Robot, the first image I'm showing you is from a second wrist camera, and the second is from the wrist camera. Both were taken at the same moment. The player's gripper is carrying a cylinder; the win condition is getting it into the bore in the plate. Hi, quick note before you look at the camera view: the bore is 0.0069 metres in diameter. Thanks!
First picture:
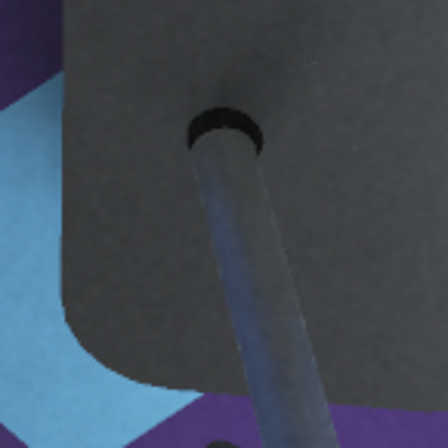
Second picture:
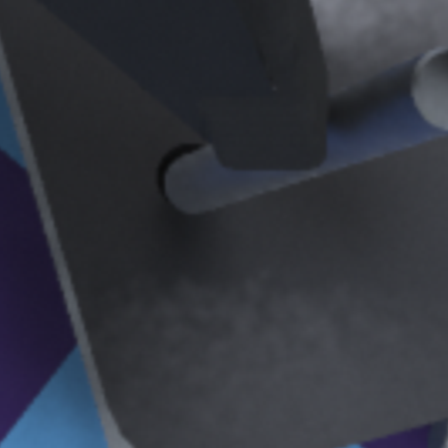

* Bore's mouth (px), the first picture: [224, 139]
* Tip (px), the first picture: [222, 151]
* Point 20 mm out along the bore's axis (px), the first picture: [210, 271]
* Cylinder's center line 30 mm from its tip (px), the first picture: [281, 374]
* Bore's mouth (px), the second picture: [191, 177]
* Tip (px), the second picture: [192, 184]
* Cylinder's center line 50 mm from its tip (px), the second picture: [371, 118]
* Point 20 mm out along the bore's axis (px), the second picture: [200, 154]
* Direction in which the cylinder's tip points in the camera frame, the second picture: [-0.43, 0.01, 0.90]
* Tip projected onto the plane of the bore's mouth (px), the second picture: [191, 185]
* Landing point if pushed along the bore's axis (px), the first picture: [222, 146]
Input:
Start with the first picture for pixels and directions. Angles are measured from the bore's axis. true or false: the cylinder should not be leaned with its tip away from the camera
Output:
false
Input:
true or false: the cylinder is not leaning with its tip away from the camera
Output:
true
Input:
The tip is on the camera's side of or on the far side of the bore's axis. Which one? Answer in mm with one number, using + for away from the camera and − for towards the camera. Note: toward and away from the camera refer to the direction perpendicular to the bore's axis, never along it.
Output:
0.8
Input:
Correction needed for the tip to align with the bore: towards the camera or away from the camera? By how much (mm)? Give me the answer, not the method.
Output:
Towards, 0.8 mm
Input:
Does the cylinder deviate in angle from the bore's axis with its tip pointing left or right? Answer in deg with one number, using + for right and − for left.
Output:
-13.1
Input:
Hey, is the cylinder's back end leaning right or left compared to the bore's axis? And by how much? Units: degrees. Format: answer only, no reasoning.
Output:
Right, 13.1 deg
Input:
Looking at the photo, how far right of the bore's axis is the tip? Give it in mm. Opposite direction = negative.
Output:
-0.1
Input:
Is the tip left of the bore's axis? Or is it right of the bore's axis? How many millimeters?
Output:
Left, 0.1 mm
